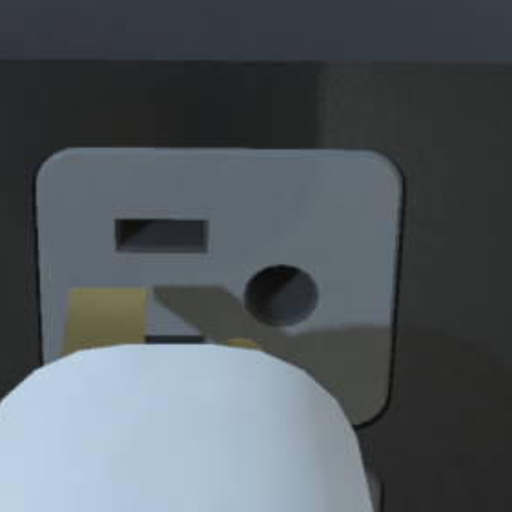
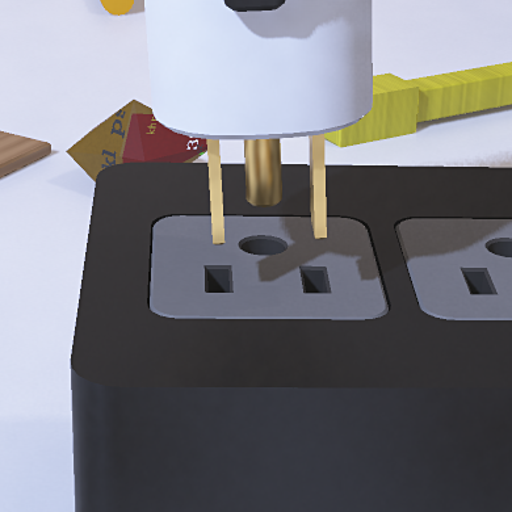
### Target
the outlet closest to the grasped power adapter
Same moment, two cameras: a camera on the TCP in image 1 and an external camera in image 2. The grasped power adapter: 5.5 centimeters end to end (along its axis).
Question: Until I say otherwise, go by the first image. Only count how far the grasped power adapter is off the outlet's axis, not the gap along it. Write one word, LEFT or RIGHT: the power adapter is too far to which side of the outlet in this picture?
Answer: LEFT
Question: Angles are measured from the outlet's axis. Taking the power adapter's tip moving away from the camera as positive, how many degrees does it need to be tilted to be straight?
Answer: -3.9°
